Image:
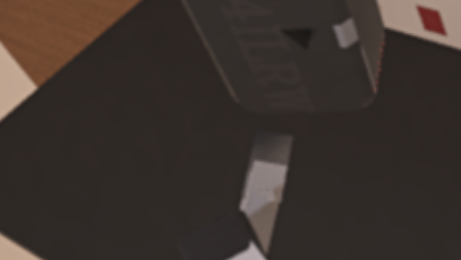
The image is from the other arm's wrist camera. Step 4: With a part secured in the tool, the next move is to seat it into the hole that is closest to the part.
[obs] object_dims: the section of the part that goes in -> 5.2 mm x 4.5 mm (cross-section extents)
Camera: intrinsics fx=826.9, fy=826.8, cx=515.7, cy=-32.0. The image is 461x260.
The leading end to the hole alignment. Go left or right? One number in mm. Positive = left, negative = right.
-0.5
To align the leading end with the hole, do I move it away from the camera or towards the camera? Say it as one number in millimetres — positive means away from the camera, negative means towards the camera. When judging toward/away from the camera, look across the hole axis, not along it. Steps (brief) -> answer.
Leading end at (273, 138), hole at (301, 36)
Gap along the axis ≈ 14.1 mm
Pushed straight in, it lands at (291, 63)
Its miss has a component of 28.3 px away from the camera
Scale that way ≈ 3.84 px/mm
Offset = 28.3 / 3.84 = 7.4 mm
=> -7.4
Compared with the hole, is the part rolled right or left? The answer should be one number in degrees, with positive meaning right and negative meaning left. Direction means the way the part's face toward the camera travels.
+25
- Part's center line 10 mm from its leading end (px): (261, 197)
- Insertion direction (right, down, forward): [0.00, -0.72, 0.70]
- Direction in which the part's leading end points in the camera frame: [-0.04, -0.68, 0.73]
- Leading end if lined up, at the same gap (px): (283, 112)
